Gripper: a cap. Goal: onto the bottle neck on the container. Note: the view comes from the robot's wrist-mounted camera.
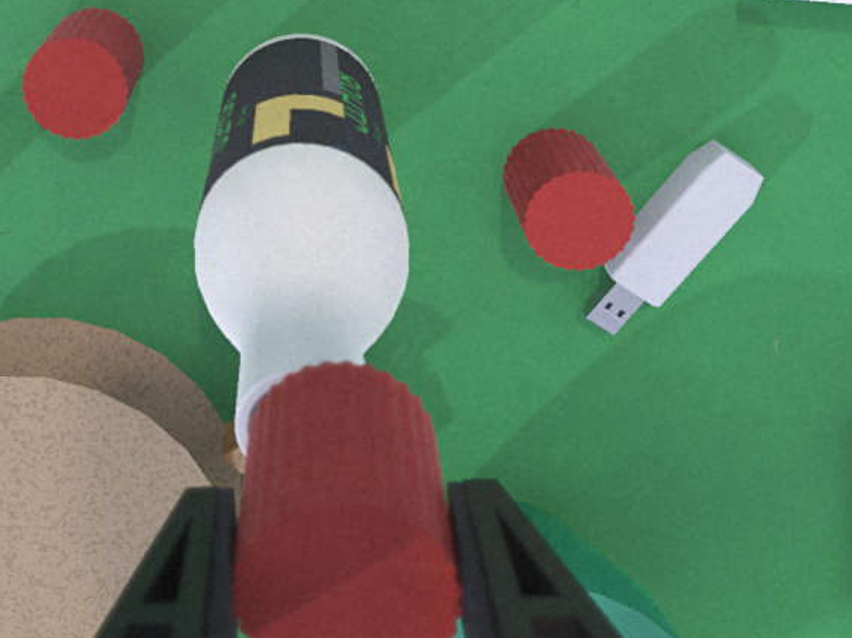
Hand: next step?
Shift the cap 5.0 mm to the left and 1.5 mm further from the camera. Then guide it straight on.
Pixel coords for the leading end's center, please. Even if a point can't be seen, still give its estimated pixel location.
(341, 444)
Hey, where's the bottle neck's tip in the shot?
(301, 429)
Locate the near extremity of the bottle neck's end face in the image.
(299, 371)
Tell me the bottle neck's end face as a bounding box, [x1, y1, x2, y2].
[235, 371, 367, 486]
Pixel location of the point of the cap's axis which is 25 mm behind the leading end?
(344, 584)
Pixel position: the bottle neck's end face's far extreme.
(303, 486)
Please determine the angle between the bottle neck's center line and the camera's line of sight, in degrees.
34 deg
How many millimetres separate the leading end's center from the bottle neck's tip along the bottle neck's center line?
5.1 mm
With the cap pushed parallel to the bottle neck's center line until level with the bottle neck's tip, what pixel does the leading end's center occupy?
(340, 420)
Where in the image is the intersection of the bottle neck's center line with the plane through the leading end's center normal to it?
(301, 454)
